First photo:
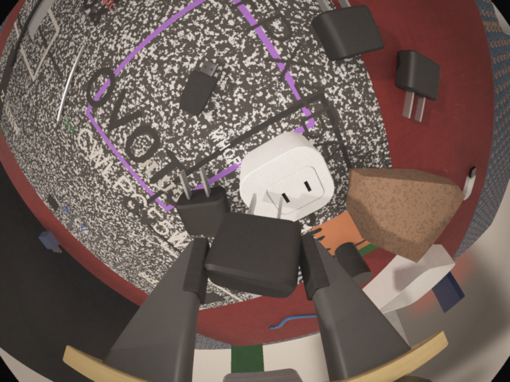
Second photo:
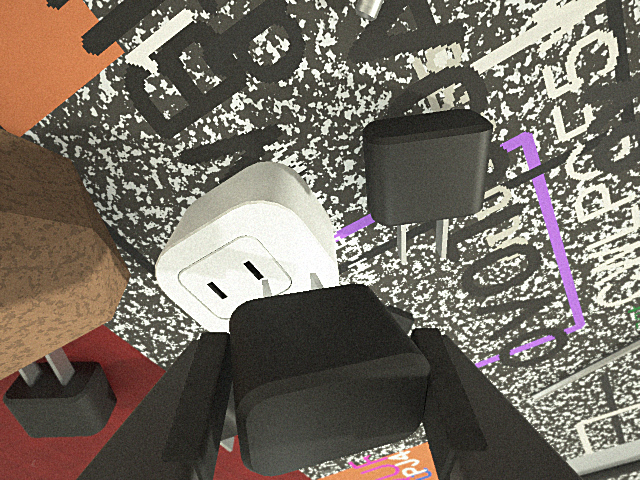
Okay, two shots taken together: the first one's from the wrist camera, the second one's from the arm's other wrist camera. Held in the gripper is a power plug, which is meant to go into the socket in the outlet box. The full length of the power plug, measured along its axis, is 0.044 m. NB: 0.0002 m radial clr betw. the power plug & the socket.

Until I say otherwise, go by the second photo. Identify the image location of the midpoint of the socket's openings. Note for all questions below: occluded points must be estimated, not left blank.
(235, 280)
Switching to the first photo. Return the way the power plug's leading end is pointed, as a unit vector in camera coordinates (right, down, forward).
[0.20, -0.65, 0.73]
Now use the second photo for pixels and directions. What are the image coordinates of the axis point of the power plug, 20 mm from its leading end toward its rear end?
(307, 331)
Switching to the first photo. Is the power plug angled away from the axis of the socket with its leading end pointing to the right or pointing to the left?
right
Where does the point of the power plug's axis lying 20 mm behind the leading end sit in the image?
(260, 232)
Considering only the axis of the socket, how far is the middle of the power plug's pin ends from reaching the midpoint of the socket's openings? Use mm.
4.0 mm
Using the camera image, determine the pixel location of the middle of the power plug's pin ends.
(268, 199)
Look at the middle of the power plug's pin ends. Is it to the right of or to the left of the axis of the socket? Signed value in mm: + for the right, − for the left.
-14.6
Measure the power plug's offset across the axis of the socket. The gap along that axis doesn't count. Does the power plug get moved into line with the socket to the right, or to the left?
right
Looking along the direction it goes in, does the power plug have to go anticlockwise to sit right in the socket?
Yes
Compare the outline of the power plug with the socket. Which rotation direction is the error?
Clockwise
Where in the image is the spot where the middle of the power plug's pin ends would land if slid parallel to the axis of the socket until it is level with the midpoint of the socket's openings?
(267, 194)
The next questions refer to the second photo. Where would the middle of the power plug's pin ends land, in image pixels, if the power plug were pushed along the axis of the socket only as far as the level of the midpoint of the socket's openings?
(290, 276)
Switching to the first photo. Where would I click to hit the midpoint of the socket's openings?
(296, 192)
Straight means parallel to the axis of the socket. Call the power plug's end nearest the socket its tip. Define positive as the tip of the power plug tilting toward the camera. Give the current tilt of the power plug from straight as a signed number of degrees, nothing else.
5
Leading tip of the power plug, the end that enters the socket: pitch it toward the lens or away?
Away
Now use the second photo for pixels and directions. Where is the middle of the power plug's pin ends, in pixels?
(289, 285)
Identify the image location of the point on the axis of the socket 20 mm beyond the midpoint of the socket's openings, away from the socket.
(220, 336)
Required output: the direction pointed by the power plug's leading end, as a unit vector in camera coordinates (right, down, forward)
[-0.27, -0.37, 0.89]
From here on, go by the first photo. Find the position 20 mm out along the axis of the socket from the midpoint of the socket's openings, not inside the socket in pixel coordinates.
(307, 217)
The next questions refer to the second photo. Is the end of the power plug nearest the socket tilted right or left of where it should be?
left
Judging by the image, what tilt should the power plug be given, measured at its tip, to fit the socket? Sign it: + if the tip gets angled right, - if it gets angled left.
11°
